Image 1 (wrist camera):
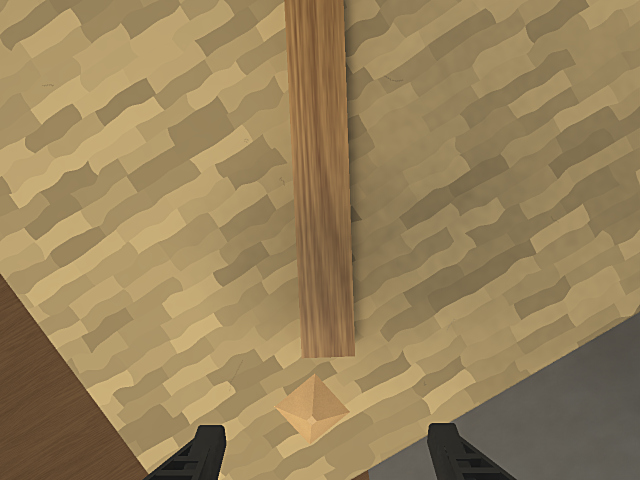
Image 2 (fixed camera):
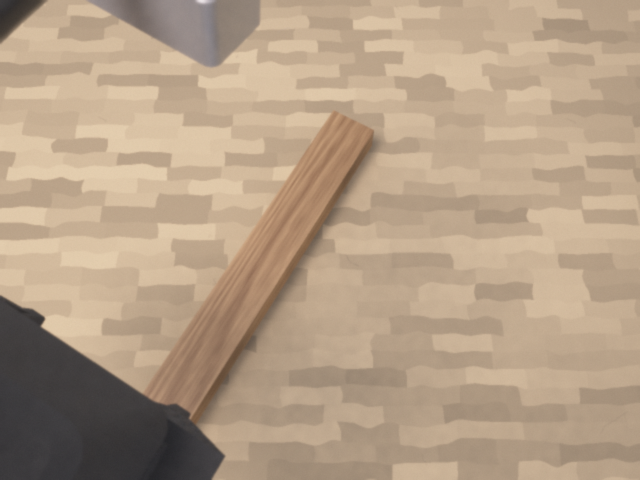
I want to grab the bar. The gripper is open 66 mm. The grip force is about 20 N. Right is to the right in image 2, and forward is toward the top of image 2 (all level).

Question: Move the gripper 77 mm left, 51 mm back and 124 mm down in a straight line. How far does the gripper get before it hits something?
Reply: All the way
